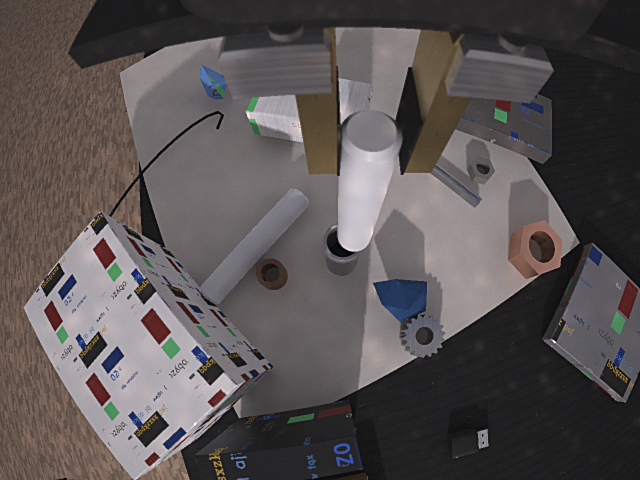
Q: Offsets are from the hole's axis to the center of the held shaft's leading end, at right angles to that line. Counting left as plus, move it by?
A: 5.9 mm
